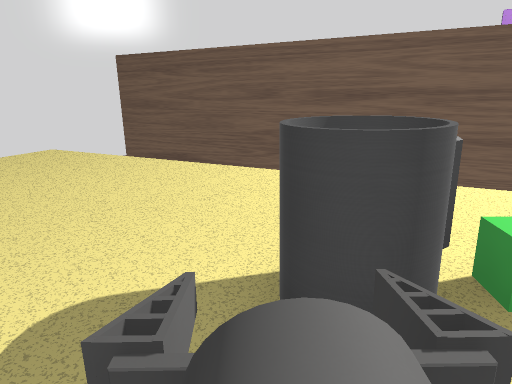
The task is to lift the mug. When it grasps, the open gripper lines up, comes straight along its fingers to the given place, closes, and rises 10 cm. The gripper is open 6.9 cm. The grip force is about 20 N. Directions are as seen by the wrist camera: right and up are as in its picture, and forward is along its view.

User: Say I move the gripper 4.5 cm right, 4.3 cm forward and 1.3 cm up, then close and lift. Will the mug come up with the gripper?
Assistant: No
